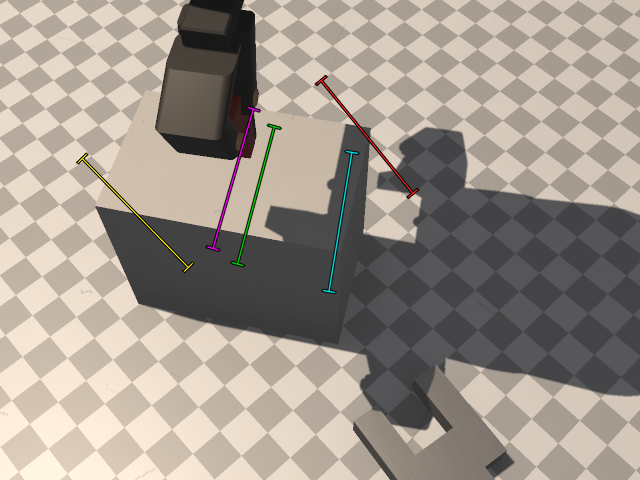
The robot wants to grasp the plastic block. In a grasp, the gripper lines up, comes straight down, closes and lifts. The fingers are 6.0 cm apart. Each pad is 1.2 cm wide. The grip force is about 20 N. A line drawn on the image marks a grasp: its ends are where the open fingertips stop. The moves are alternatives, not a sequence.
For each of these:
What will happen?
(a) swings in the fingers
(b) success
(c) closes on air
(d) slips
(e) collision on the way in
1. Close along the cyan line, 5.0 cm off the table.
b
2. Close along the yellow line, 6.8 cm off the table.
d
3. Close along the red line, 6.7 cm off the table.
d
